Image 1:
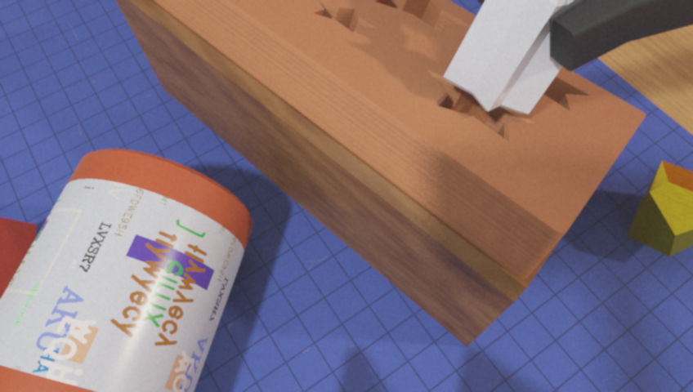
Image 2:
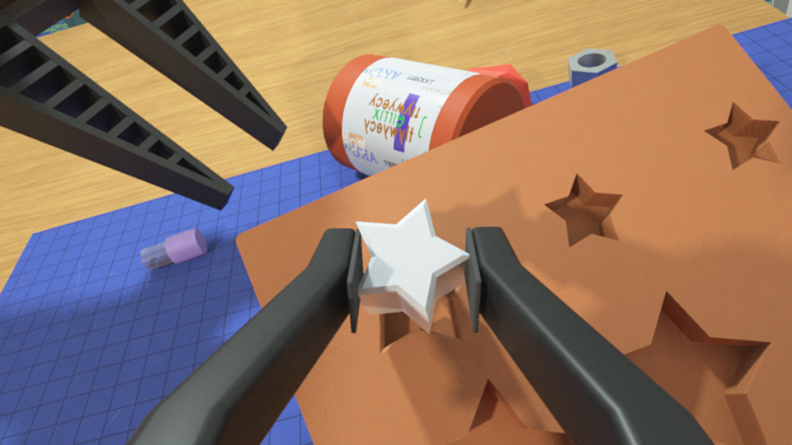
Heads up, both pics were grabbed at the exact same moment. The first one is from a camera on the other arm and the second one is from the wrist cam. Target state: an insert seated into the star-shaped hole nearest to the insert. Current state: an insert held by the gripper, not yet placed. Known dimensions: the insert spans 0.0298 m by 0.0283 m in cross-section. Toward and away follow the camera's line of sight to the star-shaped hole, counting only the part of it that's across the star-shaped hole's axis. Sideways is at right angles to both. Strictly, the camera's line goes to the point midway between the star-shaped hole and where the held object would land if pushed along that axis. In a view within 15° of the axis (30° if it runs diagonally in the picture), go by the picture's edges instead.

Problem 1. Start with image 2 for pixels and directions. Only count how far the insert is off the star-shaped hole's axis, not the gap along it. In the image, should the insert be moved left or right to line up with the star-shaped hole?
Right
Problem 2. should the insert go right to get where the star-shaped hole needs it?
yes
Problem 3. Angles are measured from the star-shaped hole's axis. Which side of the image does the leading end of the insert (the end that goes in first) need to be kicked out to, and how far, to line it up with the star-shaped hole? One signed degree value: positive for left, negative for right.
2°
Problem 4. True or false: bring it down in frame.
True
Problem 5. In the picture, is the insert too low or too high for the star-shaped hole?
It's too high in the picture.
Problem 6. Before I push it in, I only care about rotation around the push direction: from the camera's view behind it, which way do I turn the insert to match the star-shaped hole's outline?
Counterclockwise
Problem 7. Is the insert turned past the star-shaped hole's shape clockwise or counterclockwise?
clockwise
